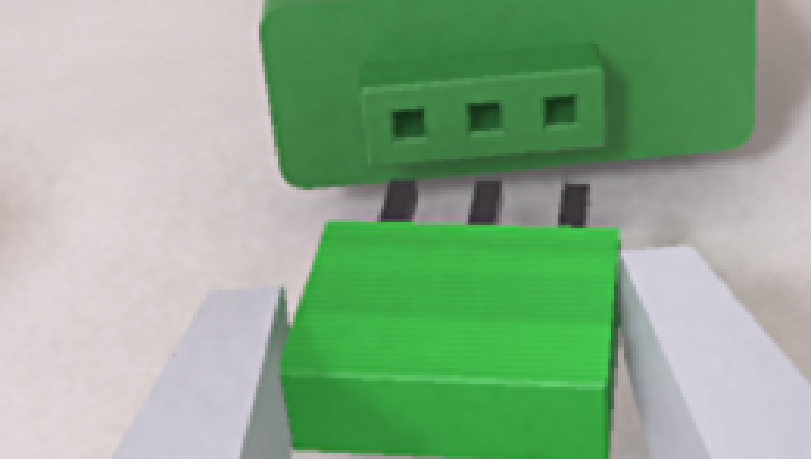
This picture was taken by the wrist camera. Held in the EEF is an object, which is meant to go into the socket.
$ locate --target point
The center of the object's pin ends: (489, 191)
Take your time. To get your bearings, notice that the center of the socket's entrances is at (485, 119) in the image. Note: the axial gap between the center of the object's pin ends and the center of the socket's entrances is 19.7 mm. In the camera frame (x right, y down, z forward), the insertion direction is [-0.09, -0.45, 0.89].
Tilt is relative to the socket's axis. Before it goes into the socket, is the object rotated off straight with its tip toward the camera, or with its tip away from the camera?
It's rotated with its tip toward the camera.

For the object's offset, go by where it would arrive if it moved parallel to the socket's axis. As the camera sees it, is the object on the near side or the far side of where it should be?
the near side

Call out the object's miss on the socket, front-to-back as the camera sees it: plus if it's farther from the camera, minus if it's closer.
-3 mm

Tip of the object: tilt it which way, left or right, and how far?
12° to the left

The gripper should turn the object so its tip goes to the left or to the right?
So the tip goes to the left.
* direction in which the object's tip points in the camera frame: [0.11, -0.57, 0.82]
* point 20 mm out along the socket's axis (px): (501, 221)
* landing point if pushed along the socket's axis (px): (475, 93)
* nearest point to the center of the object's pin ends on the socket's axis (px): (501, 220)
